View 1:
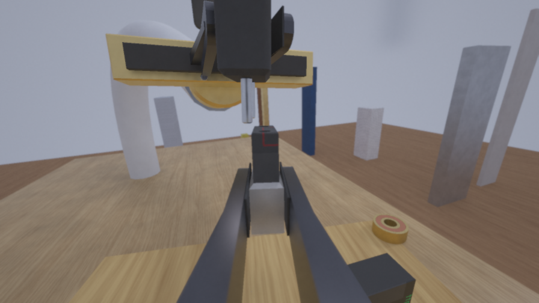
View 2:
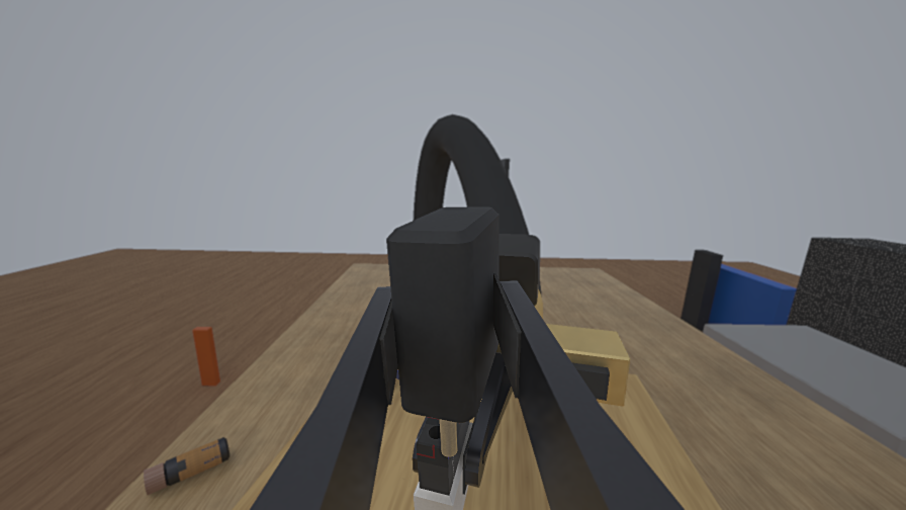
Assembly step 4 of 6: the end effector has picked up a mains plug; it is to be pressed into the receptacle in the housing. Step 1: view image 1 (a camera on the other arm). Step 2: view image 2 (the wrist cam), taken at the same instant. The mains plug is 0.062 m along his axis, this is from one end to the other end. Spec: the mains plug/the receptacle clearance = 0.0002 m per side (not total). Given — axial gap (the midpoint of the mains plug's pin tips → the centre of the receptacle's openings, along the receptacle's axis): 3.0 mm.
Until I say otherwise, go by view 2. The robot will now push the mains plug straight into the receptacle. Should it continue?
Not yet. Tilt the mains plug's rear end 3° closer to the camera, pivoting on its leading end. Move the mains plug 4.0 mm left and 9.8 mm farther from the camera. Then slide it straight in.

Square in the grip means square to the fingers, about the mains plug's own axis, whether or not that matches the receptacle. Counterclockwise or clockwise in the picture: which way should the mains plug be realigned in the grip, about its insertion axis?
counterclockwise

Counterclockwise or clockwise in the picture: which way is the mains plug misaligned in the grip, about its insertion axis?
clockwise
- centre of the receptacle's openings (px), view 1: [264, 128]
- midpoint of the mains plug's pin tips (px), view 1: [249, 120]
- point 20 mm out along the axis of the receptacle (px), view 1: [262, 77]
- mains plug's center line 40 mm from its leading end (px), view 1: [247, 19]
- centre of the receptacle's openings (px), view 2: [445, 408]
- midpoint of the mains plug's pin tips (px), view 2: [458, 425]
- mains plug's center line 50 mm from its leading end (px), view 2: [452, 262]
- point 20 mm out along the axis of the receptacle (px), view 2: [443, 356]
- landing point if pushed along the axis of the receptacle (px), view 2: [459, 433]
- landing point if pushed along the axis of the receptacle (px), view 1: [249, 127]
